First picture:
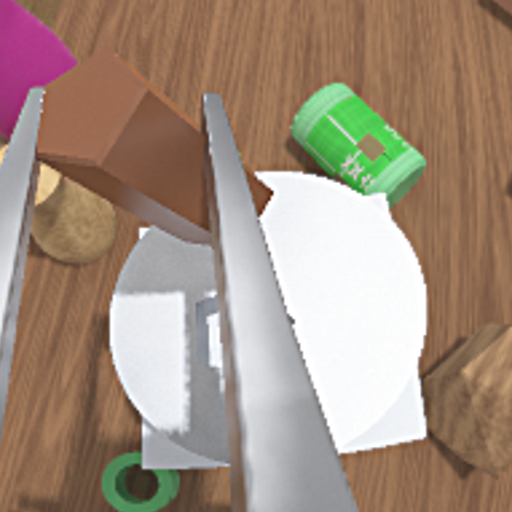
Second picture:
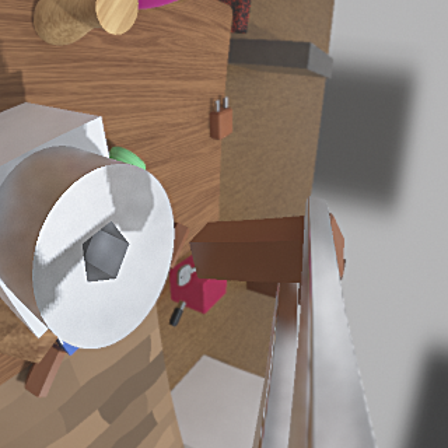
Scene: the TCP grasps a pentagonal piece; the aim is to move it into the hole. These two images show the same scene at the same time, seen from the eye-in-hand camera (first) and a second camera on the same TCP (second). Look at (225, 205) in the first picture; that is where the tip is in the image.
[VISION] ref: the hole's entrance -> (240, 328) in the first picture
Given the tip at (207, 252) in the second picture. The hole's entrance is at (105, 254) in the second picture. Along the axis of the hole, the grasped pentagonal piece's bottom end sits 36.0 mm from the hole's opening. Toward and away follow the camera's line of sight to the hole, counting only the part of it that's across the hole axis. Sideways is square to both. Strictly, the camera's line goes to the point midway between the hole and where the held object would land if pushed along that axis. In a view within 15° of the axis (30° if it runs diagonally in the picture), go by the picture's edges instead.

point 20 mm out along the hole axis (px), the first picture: (232, 316)
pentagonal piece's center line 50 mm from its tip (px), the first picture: (92, 113)
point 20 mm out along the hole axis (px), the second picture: (140, 272)
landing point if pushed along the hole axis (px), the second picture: (141, 227)
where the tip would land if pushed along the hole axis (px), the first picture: (241, 247)
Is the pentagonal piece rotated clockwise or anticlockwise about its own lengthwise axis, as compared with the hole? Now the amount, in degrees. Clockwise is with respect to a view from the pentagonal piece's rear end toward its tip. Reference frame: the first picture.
clockwise, 2°
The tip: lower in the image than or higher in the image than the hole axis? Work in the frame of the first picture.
higher
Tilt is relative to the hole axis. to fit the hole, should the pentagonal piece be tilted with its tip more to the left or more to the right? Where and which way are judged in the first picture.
left
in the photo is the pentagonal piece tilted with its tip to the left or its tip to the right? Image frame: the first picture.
right
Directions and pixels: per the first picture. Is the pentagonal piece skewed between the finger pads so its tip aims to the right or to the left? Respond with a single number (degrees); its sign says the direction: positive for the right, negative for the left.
35
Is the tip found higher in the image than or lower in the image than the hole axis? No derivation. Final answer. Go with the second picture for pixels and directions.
higher
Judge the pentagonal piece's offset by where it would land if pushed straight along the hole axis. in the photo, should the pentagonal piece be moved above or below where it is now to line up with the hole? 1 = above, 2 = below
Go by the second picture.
2
